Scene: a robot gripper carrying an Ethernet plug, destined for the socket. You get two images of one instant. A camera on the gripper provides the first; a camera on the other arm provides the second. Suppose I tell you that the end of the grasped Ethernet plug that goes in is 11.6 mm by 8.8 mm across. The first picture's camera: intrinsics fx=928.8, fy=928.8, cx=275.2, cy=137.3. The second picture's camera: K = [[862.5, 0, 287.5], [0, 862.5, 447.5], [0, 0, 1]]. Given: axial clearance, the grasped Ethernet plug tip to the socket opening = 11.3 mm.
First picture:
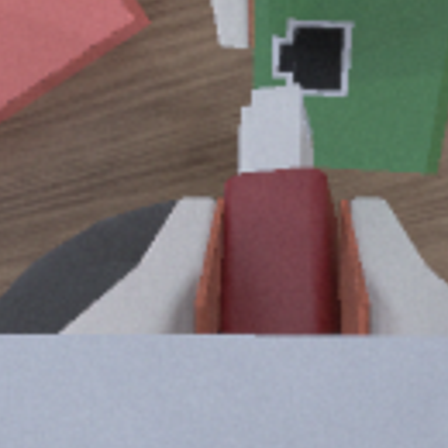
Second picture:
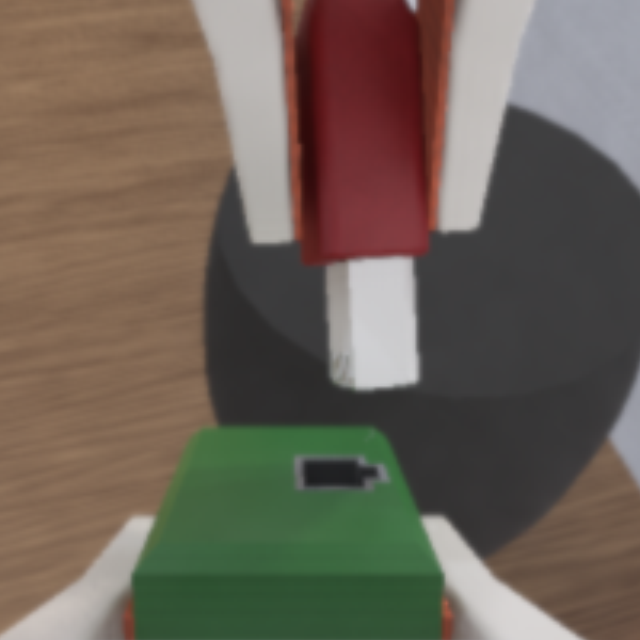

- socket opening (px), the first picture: (317, 59)
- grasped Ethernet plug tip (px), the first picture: (283, 112)
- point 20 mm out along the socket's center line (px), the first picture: (312, 156)
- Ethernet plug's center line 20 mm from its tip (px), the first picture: (282, 233)
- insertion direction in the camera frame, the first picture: [0.07, -0.71, 0.70]
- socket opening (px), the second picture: (332, 472)
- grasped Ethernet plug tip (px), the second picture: (368, 384)
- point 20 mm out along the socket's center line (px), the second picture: (334, 314)
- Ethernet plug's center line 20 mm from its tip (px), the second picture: (360, 218)
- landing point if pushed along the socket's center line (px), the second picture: (366, 471)
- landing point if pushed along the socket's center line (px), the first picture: (288, 60)
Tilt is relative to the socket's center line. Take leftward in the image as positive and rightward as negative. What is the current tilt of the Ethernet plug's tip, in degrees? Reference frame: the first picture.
4°
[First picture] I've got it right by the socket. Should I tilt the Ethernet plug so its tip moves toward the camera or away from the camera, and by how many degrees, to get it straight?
Tip away from the camera, 7°
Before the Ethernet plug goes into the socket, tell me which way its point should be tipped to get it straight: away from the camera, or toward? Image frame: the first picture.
Away
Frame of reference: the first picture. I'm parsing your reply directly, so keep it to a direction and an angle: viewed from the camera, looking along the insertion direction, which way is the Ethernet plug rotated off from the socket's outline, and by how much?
counterclockwise 11°
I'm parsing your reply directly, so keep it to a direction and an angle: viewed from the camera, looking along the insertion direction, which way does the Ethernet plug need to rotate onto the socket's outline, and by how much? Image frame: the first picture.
clockwise 11°
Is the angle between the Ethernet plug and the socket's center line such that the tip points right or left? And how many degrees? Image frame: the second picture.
4 degrees right
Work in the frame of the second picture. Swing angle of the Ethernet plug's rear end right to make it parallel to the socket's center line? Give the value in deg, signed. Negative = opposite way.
4
